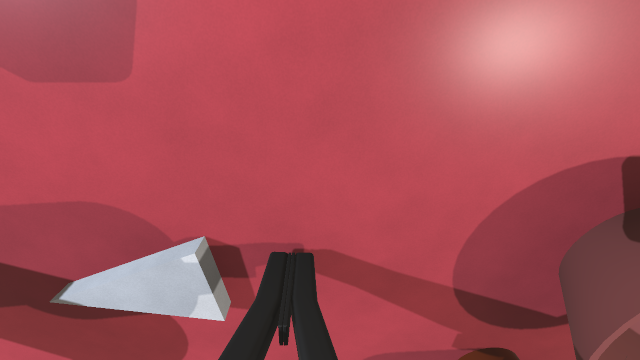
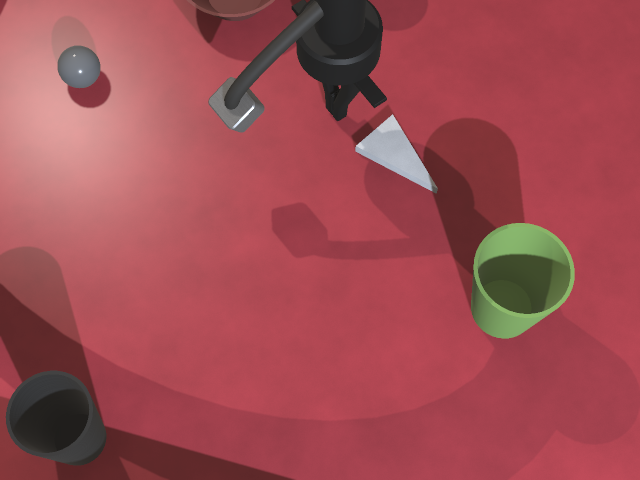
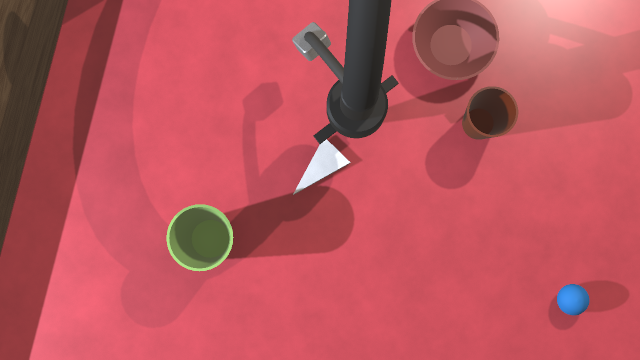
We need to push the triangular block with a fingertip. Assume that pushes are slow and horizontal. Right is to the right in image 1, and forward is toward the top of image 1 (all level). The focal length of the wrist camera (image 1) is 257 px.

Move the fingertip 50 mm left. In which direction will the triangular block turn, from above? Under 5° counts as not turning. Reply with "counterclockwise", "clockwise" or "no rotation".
counterclockwise
